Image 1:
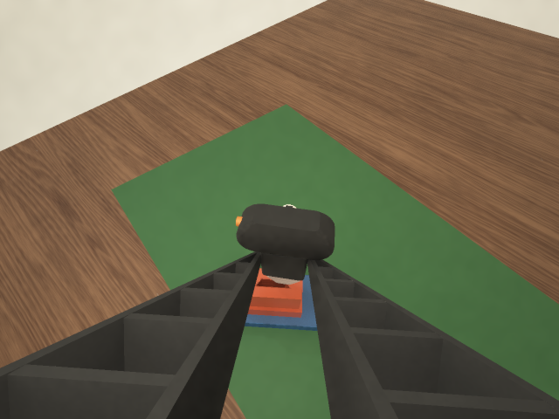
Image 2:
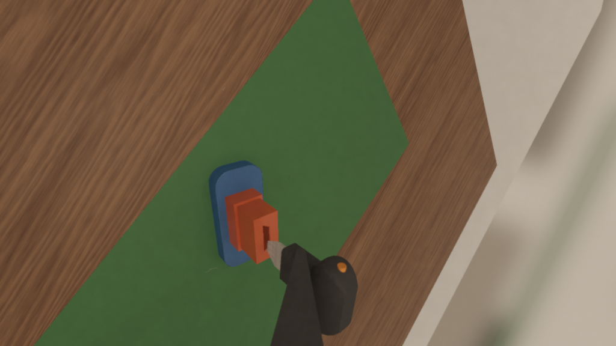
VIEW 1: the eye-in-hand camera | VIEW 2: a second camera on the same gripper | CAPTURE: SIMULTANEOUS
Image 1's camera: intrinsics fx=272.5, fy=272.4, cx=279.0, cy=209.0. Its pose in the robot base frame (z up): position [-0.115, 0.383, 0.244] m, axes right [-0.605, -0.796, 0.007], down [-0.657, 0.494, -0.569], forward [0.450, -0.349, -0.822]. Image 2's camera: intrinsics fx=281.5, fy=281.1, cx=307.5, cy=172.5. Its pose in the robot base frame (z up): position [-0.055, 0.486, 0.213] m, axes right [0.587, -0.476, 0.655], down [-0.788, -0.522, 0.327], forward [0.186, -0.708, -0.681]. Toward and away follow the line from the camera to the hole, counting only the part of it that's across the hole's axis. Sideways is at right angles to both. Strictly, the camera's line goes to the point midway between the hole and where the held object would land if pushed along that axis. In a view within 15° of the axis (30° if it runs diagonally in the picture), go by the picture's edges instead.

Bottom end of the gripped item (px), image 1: [283, 282]
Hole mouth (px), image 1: [273, 283]
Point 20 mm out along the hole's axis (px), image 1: [272, 269]
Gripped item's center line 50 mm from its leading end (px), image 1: [285, 237]
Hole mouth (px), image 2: [267, 237]
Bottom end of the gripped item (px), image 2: [268, 245]
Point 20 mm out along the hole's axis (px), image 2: [286, 254]
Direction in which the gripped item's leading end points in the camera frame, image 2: [-0.69, -0.31, 0.65]
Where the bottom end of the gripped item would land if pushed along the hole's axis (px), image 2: [267, 245]
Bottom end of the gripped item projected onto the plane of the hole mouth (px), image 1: [283, 282]

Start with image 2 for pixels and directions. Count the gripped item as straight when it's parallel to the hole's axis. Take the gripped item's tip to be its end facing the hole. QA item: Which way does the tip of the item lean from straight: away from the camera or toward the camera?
The tip leans 2° toward the camera.

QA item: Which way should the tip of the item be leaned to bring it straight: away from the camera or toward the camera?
The tip should be leaned 2° away from the camera.

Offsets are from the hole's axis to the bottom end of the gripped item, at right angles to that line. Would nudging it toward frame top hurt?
No

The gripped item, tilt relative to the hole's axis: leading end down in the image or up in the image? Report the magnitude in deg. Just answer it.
Down, 2°

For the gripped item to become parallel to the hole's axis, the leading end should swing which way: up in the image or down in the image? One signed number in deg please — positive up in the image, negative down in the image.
2

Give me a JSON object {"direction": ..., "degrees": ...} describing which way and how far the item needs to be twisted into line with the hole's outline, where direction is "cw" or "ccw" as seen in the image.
{"direction": "ccw", "degrees": 6}

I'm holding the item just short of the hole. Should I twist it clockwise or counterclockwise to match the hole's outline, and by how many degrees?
Counterclockwise, 6 degrees.

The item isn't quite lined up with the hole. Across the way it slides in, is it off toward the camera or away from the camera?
away

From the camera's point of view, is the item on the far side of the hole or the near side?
The far side

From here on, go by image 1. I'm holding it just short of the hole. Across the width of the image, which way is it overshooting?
To the right.

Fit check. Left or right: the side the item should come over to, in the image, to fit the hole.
Left
